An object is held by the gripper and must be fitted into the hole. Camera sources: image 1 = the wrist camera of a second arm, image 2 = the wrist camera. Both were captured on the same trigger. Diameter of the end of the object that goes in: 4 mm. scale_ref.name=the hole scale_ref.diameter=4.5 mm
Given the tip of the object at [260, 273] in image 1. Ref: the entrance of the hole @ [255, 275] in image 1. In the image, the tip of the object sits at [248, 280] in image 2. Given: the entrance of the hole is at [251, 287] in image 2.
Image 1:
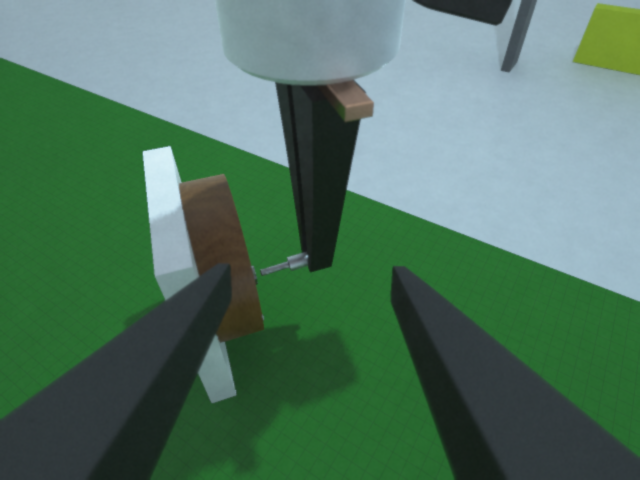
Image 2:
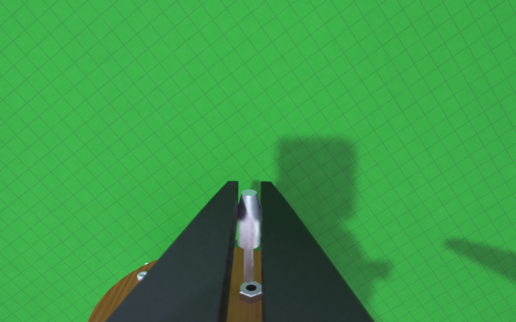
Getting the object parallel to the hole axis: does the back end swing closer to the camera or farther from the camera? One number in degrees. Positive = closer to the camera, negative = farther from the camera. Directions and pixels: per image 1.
-2
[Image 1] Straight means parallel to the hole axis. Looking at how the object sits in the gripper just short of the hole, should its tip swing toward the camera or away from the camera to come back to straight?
Its tip should swing 2° toward the camera.
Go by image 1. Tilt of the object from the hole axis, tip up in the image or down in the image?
Down
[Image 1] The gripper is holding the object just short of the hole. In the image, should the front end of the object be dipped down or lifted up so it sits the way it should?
up
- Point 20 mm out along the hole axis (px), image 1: [287, 267]
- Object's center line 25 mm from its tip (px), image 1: [299, 261]
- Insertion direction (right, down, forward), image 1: [-0.94, 0.24, -0.23]
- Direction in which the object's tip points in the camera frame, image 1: [-0.94, 0.28, -0.19]
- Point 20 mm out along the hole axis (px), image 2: [251, 244]
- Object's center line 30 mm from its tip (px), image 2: [249, 215]
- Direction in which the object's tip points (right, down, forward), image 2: [-0.01, 0.94, 0.34]
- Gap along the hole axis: 3.3 mm
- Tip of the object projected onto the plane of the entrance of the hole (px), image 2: [248, 287]
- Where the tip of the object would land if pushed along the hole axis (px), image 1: [255, 274]
